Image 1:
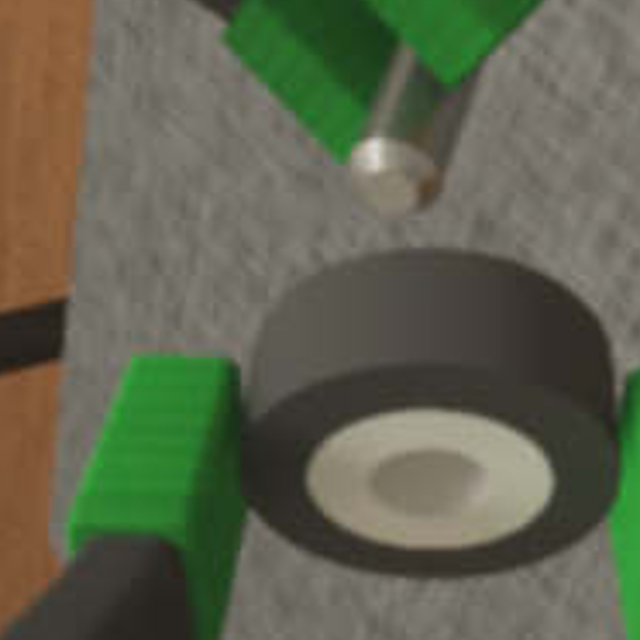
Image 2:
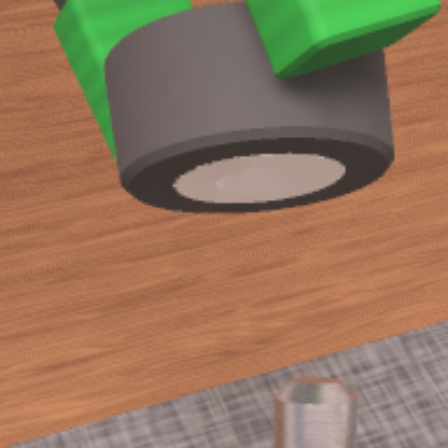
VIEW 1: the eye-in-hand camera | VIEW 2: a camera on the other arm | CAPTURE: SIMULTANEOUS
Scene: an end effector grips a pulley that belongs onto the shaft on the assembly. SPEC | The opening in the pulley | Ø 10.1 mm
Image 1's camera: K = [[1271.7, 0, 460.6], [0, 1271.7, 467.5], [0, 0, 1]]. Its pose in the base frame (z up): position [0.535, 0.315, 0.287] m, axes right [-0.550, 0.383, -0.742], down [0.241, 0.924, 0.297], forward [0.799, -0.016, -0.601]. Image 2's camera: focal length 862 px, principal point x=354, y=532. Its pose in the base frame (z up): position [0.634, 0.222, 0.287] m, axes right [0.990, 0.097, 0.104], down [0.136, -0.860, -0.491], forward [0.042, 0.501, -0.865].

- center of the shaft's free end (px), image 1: x=389, y=191
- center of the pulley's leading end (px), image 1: x=433, y=367
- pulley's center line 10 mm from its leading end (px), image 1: x=430, y=462
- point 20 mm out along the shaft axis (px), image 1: x=329, y=347
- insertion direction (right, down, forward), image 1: [0.24, -0.81, 0.54]
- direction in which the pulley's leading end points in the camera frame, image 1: [0.01, -0.82, 0.57]
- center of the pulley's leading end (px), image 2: x=260, y=180
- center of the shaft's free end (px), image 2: x=316, y=380
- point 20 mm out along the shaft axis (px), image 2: x=320, y=191
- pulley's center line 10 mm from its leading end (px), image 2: x=248, y=88
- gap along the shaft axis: 21.3 mm
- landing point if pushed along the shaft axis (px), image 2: x=259, y=369
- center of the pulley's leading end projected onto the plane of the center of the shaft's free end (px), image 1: x=488, y=196
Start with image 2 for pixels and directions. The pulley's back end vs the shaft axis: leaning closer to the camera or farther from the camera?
farther
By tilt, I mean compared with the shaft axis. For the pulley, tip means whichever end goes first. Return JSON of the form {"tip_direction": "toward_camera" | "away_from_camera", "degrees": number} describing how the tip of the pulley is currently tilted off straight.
{"tip_direction": "toward_camera", "degrees": 11}
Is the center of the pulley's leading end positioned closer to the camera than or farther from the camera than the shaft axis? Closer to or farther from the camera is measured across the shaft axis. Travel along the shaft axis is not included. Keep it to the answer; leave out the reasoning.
farther
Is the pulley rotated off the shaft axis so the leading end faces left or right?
right
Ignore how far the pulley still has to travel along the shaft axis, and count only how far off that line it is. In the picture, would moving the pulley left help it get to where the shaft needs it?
No
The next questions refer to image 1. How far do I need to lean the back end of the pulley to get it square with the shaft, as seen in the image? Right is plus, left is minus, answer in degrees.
-12°
